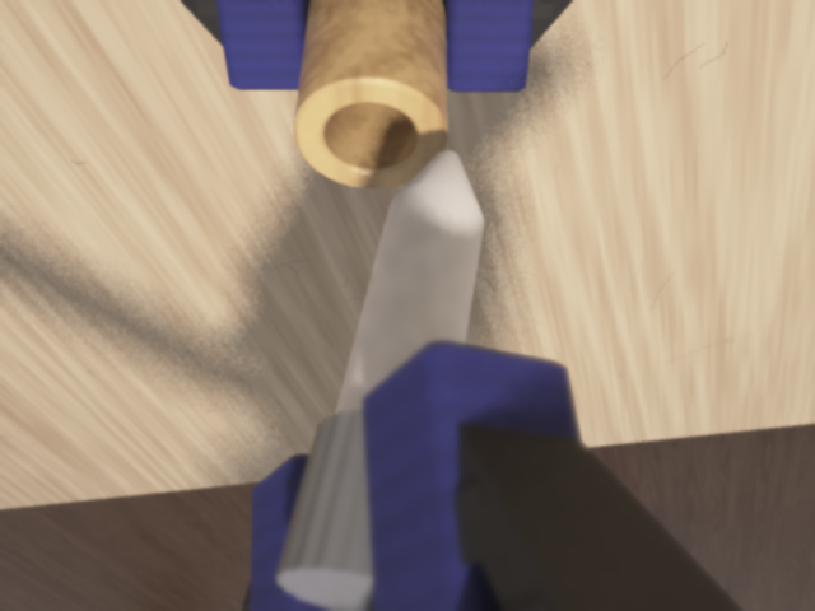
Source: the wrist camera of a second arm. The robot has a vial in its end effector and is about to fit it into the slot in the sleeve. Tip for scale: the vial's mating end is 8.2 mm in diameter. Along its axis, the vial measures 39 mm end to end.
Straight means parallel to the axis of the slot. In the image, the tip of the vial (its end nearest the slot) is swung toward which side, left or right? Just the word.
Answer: right

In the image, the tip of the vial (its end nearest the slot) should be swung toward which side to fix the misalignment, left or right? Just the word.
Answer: left

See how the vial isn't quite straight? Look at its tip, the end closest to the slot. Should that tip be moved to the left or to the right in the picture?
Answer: Left

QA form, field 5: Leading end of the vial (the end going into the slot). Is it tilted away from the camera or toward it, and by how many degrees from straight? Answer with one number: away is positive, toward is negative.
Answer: 3°

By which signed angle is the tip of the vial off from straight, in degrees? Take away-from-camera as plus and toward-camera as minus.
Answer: +3°

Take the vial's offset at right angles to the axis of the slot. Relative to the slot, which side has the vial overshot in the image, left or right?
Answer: Right

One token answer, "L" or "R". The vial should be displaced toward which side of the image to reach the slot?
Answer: L

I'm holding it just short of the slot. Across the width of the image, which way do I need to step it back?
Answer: To the left.

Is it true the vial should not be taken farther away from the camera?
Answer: No

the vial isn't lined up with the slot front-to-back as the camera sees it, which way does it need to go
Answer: back, away from the camera
